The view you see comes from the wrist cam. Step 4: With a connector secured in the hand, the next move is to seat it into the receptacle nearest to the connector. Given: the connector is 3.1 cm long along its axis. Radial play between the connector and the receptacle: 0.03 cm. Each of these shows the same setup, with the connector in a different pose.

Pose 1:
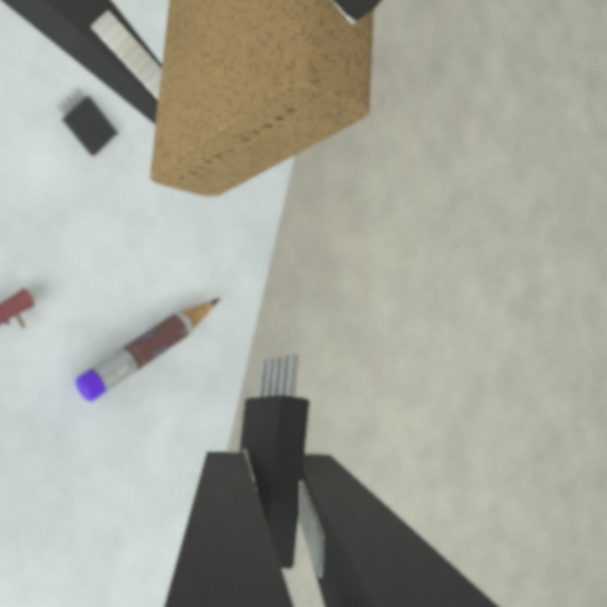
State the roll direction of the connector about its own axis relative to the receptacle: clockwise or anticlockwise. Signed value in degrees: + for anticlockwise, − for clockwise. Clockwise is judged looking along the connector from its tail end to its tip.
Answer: 14.2
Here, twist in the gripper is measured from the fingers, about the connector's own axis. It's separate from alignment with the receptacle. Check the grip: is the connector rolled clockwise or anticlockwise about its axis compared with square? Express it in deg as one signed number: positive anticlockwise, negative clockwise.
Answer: -11.1
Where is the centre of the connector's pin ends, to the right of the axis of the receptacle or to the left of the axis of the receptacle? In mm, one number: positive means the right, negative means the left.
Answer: 4.5
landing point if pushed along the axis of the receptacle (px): (294, 138)

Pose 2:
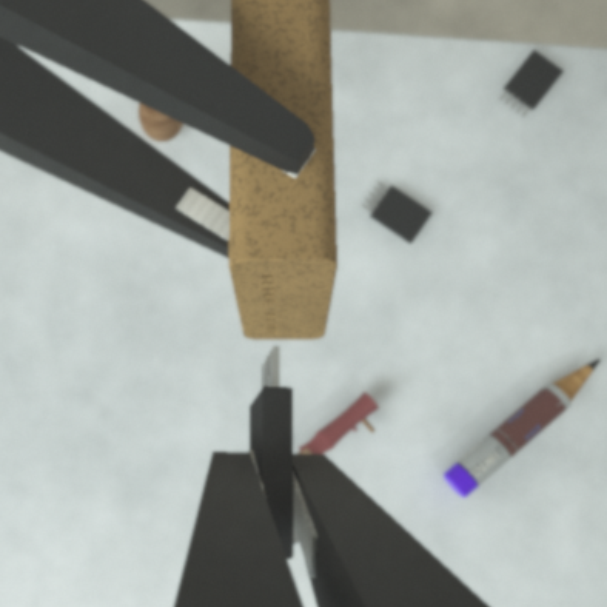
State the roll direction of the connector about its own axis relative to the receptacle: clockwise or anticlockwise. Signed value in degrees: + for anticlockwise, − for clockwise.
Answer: -8.3
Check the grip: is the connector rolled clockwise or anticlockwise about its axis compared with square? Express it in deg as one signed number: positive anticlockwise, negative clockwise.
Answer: 0.0
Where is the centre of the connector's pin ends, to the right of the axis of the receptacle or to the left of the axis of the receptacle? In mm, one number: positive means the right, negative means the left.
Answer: 0.1
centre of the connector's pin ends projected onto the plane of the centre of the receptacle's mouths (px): (269, 292)

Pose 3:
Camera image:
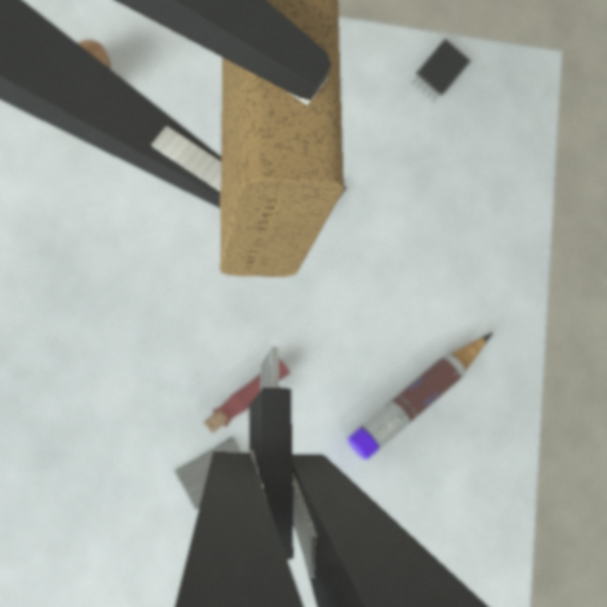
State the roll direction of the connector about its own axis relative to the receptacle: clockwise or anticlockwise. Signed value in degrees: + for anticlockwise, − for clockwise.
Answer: 0.0
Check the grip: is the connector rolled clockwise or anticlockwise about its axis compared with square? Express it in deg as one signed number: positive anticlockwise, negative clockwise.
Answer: 0.0
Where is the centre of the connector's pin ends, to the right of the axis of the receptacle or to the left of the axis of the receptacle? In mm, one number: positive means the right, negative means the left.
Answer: 0.0
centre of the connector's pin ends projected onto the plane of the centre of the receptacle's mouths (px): (268, 215)

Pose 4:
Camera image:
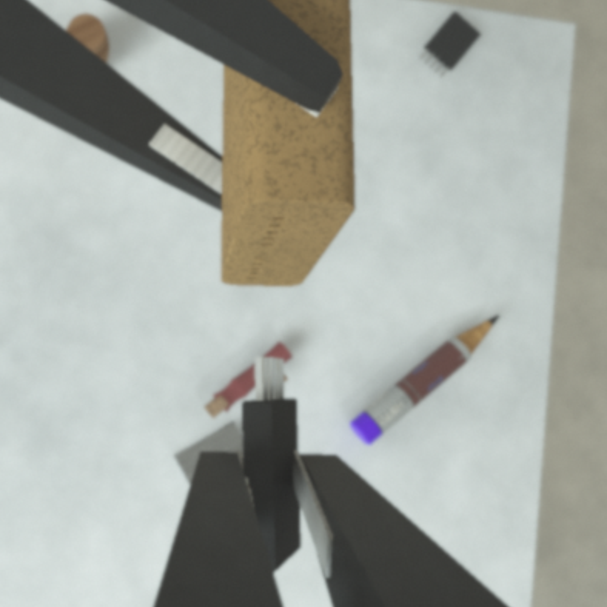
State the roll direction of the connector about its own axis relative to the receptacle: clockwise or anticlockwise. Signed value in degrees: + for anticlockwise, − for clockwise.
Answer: 20.7
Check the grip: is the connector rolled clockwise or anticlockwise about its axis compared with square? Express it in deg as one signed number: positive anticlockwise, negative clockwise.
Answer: 20.5
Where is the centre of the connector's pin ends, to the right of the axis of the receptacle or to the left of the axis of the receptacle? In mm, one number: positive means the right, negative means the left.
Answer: -0.4
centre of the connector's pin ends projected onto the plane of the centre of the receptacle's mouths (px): (269, 242)

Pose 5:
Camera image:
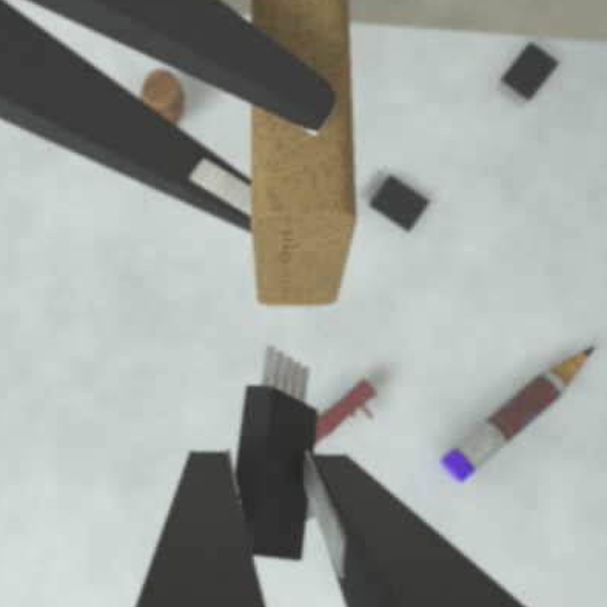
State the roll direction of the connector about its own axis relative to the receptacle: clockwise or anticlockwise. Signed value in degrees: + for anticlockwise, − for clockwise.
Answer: 24.1
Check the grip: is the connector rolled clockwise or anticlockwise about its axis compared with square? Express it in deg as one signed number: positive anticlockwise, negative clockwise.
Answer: 31.8
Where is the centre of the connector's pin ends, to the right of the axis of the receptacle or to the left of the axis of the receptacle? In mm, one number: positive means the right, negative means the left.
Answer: 0.0
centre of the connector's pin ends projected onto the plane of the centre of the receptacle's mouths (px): (287, 248)

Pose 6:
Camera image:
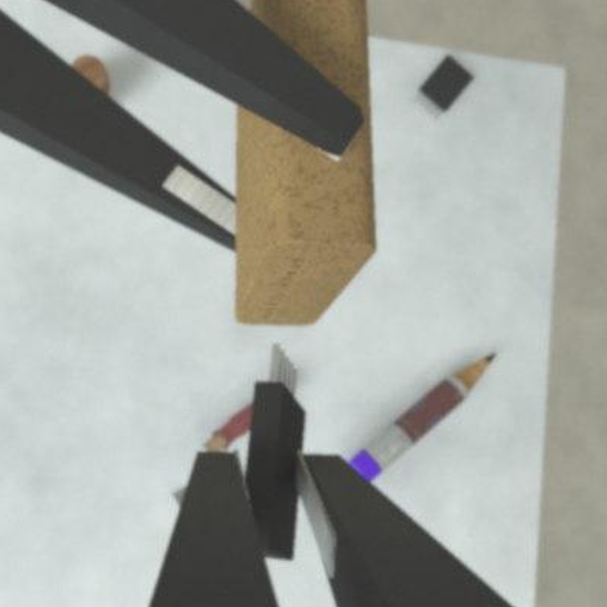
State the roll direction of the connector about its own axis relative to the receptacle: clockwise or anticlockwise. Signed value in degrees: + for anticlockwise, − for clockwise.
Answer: 20.7
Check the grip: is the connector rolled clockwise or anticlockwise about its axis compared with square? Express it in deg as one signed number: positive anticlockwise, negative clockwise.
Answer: 19.8
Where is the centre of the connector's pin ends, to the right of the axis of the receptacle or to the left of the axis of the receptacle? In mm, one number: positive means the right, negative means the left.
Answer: -1.2
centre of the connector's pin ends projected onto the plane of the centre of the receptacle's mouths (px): (285, 284)

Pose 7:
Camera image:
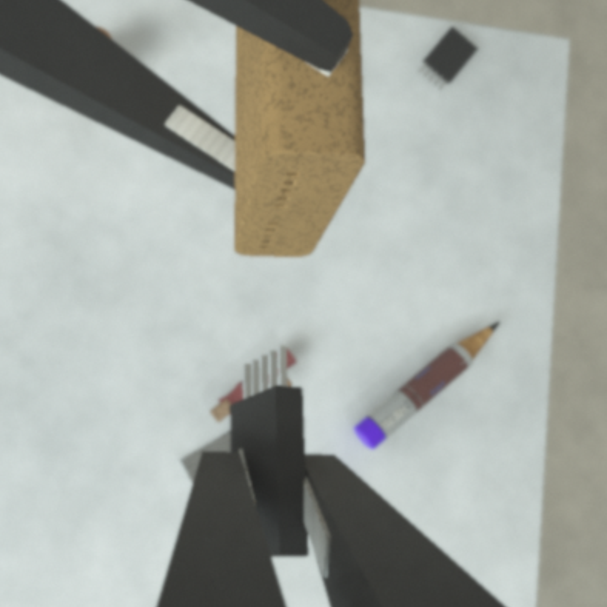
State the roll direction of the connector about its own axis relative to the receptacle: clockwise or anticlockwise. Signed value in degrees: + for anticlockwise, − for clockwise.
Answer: -16.9
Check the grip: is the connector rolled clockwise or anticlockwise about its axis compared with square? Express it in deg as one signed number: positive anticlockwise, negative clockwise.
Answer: -16.8
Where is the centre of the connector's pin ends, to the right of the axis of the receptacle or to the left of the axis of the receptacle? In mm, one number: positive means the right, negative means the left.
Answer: -3.9
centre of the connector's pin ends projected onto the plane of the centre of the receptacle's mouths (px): (262, 198)

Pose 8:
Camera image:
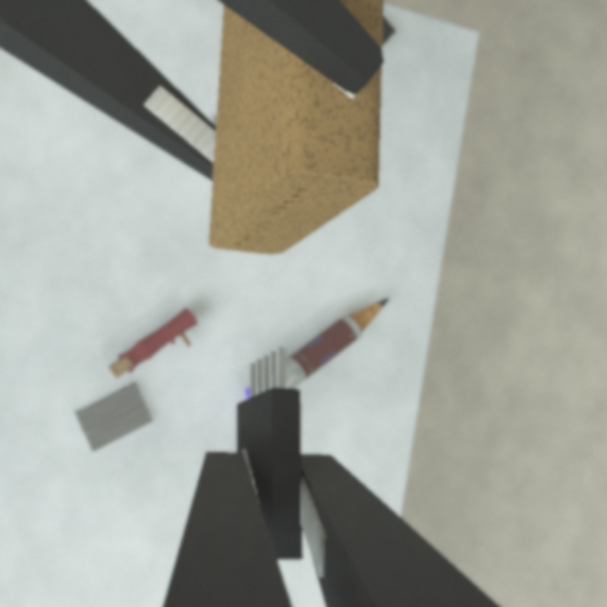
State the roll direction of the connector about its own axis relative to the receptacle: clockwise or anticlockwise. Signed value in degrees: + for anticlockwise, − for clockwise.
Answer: -1.2
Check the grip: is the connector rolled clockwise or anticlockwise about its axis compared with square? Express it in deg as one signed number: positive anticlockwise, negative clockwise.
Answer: -11.4
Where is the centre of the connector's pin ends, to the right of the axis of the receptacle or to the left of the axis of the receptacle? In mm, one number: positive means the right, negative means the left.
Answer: -2.5
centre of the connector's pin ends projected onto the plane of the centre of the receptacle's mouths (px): (273, 202)
